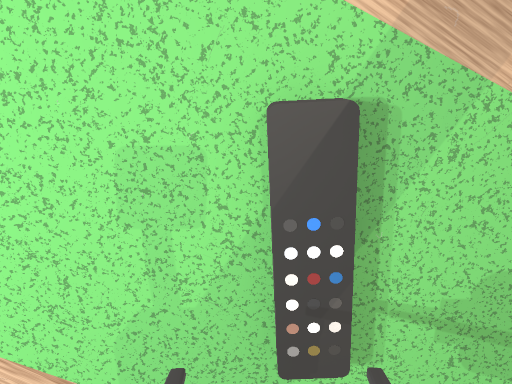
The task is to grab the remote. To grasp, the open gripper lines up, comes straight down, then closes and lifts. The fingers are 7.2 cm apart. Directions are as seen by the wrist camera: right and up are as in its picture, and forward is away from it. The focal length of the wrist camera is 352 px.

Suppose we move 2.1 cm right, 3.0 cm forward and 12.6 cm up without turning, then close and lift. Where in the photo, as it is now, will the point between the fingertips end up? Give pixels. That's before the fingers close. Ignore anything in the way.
[317, 79]

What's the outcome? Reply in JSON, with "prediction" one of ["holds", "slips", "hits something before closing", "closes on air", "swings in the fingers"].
{"prediction": "closes on air"}
